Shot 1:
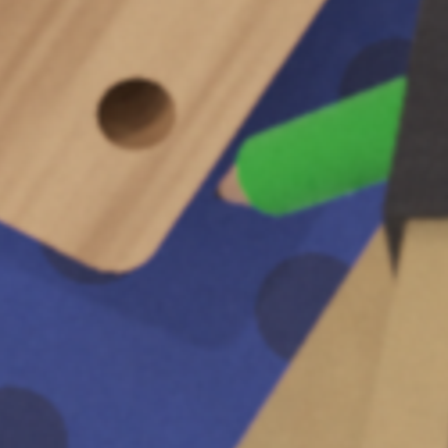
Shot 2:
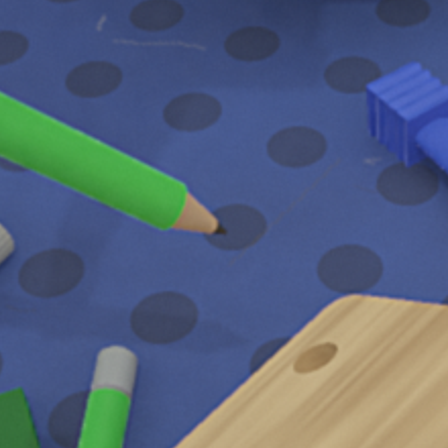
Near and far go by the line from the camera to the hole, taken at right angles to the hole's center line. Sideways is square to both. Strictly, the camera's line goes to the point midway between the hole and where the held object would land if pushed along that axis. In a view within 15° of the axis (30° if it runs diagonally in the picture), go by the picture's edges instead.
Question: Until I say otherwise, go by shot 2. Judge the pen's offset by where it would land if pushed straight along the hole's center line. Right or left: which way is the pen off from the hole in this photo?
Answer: It's off to the left.
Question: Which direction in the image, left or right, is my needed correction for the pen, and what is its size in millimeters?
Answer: Right, 2.7 mm
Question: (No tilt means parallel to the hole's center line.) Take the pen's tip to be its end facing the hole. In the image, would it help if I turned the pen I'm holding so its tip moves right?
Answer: No
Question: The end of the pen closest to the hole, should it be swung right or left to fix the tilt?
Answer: It should be swung left.
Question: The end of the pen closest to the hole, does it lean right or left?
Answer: It leans right.
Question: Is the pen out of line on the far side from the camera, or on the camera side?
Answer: On the far side from the camera, 3.5 mm.
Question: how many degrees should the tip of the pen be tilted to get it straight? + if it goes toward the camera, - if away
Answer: +14°
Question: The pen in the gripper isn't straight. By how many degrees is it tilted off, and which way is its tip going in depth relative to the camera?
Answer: 14°, tip away from the camera
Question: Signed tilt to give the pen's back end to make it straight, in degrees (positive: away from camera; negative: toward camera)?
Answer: +14°
